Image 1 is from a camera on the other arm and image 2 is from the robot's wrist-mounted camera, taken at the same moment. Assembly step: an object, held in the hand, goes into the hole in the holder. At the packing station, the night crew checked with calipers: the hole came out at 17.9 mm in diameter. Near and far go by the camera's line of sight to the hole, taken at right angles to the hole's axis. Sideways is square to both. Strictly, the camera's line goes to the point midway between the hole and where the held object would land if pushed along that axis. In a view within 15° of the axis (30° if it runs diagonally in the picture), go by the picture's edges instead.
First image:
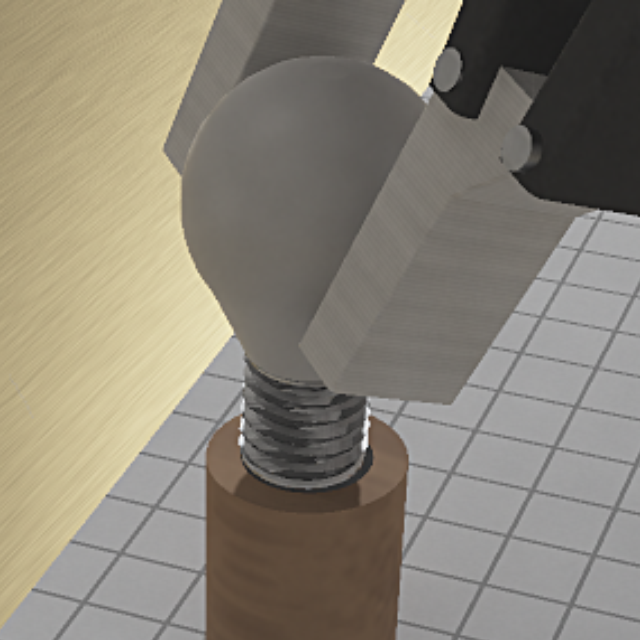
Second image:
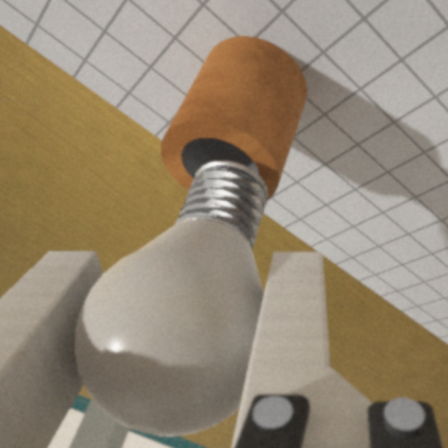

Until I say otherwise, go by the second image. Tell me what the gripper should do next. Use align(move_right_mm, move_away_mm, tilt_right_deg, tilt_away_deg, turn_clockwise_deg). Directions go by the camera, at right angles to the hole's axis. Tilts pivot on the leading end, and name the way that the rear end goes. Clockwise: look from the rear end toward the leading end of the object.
align(-4.1, -0.7, -1, 2, 0)
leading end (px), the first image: [302, 455]
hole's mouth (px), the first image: [306, 455]
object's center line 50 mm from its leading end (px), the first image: [326, 104]
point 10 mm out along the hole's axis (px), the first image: [309, 392]
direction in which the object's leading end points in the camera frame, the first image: [-0.01, 0.76, 0.65]
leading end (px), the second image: [232, 185]
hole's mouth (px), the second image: [220, 167]
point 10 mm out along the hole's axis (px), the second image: [205, 201]
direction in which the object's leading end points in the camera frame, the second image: [0.14, -0.79, 0.60]
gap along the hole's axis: 2.8 mm
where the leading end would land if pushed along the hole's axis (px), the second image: [236, 177]
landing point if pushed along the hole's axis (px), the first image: [301, 472]
